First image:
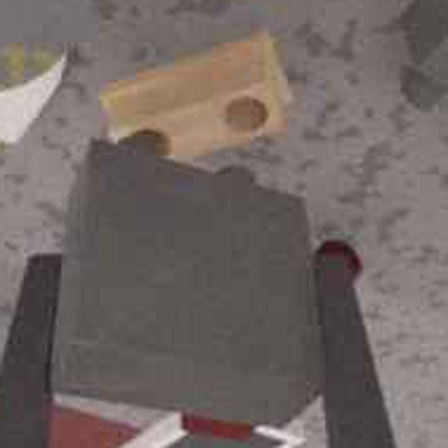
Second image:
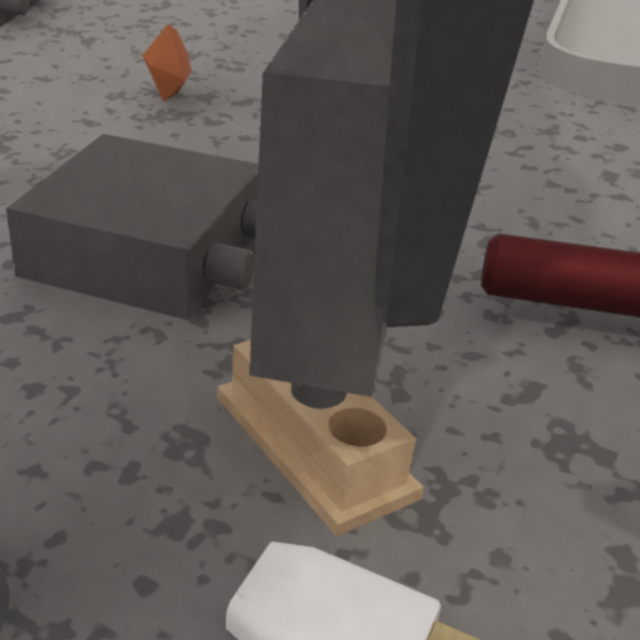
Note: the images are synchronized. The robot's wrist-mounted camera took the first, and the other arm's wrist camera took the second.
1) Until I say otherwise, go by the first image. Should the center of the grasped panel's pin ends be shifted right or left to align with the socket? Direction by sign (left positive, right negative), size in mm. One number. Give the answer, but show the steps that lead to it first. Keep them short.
Tip at x=186, y=163, socket at x=196, y=130
Gap along the axis ≈ 9.3 mm
Pushed straight in, it lands at x=186, y=132
Its miss has a component of 10.4 px left
Scale that way ≈ 4.65 px/mm
Offset = 10.4 / 4.65 = 2.2 mm
Final answer: -2.2

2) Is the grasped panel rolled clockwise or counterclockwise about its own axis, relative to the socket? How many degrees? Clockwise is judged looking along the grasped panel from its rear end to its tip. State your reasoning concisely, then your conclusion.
Across its tip, its midline runs from x=115, y=143 to x=252, y=182
Matched to the socket, that would run from x=120, y=184 to x=256, y=142
So it's rolled about 44° clockwise
Final answer: Clockwise, 44°

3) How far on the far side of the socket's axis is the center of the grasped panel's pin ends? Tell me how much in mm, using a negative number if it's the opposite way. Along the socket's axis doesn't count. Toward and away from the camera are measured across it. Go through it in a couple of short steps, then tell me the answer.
The first image: tip at x=186, y=163, socket at x=196, y=130
The second image: tip at x=330, y=353, socket at x=319, y=388
Let g be the gap along the axis, d the offset away from the first image's camera, and s the offset to the right in the first image
s ≈ -2.2 mm
In the first image it looks 6.7 mm out along the axis: 0.67 g + 0.74 d + 0.01 s = 6.7
In the second image it looks 1.2 mm across the axis (right is positive): 0.96 d - 0.27 s = 1.2
Solving: g = 9.3 mm, d = 0.6 mm
Final answer: 0.6

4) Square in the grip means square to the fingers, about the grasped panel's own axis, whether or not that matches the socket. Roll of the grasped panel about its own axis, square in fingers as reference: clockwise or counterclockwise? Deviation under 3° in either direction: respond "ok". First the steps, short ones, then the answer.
Across its tip, its midline runs from x=115, y=143 to x=252, y=182
Square in the fingers, that would run from x=112, y=164 to x=259, y=163
So it's rolled about 22° clockwise
Final answer: Clockwise

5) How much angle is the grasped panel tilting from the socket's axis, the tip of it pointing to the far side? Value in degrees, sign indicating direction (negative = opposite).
0
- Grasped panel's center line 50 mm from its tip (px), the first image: x=190, y=373
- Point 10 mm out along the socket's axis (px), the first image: x=196, y=163
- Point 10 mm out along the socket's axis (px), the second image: x=324, y=342
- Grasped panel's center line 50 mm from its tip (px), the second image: x=363, y=47
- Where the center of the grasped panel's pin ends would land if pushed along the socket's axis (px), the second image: x=325, y=396

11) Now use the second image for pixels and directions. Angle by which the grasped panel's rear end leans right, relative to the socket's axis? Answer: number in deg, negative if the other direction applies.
0

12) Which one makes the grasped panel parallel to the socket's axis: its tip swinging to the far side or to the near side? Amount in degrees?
Far side, 1°

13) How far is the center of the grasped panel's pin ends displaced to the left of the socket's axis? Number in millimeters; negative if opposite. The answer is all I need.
-1.2

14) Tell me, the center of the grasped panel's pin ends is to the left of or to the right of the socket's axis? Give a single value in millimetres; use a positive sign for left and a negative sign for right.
-1.2
